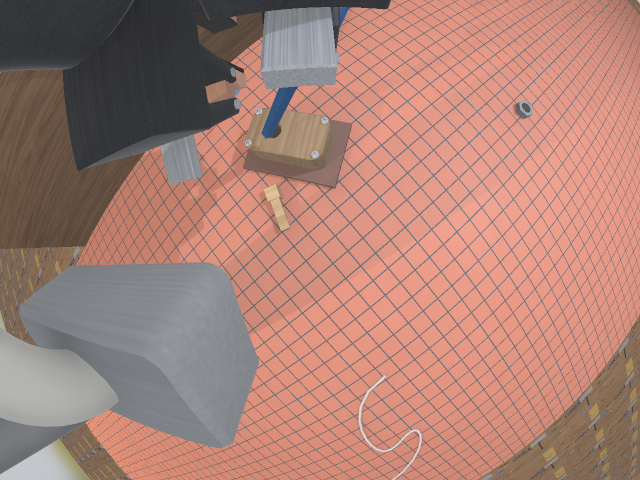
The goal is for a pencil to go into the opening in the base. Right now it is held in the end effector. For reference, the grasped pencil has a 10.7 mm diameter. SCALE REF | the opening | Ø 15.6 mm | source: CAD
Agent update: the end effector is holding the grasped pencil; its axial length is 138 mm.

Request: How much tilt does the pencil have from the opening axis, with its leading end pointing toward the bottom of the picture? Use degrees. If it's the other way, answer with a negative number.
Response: 1
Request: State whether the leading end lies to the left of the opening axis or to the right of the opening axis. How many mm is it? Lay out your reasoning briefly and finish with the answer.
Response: Leading end at (265, 138), opening at (272, 130)
Gap along the axis ≈ 16.9 mm
Pushed straight in, it lands at (271, 145)
Its miss has a component of 0.6 px to the left
Scale that way ≈ 1.04 px/mm
Offset = 0.6 / 1.04 = 0.6 mm
=> left, 0.6 mm
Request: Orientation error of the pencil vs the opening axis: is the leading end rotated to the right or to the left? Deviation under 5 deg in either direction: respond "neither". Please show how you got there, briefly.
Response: Leading end at (265, 138)
50 mm back along its center line: (276, 112)
If it were straight, that would be at (239, 114)
The difference has a component of 33.4 px to the right
At about 1.38 px/mm, that's 33.4 / 1.38 = 24.2 mm
Its top leans asin(24.2 / 50) = 29° that way, so its leading end points to the left
=> left
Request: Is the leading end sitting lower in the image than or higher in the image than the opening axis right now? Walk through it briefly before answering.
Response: Leading end at (265, 138), opening at (272, 130)
Gap along the axis ≈ 16.9 mm
Pushed straight in, it lands at (271, 145)
Its miss has a component of 15.0 px toward the bottom of the picture
Scale that way ≈ 1.0 px/mm
Offset = 15.0 / 1.0 = 15.0 mm
=> lower
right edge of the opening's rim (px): (280, 129)
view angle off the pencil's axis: 23 deg
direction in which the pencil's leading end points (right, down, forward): [-0.34, 0.00, 0.94]
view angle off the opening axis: 30 deg
